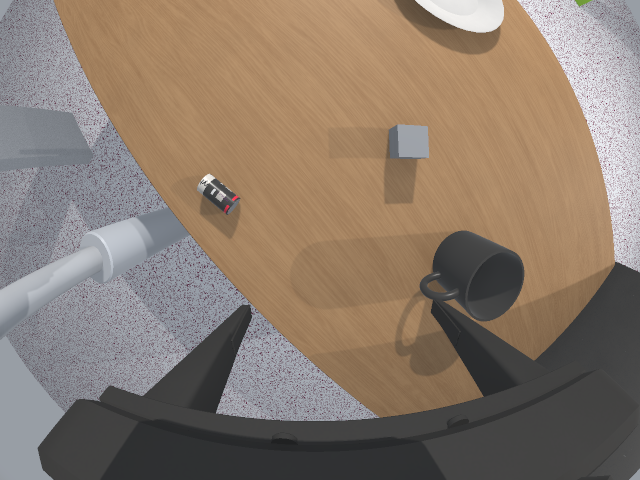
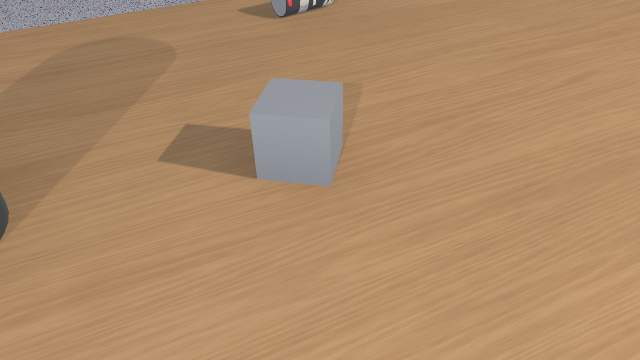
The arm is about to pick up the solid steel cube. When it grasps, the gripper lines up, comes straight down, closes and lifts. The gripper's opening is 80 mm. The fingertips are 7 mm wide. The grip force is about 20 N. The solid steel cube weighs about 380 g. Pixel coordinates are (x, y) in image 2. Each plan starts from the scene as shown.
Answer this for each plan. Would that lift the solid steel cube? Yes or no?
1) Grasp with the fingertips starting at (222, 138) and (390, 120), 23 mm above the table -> Yes
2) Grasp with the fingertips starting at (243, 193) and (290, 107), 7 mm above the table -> Yes
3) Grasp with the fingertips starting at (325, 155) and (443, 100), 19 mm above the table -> No
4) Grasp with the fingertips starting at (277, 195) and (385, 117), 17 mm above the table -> No
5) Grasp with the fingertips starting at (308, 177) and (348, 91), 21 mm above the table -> Yes
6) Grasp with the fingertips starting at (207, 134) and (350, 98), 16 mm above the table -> No
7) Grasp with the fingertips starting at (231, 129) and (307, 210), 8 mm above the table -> No
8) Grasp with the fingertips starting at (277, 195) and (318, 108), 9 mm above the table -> Yes
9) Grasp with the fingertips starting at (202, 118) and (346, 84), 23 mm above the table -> No
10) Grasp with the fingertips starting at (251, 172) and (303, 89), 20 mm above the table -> Yes
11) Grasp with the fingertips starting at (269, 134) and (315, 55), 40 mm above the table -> No
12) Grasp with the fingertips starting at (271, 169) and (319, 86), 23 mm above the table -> Yes
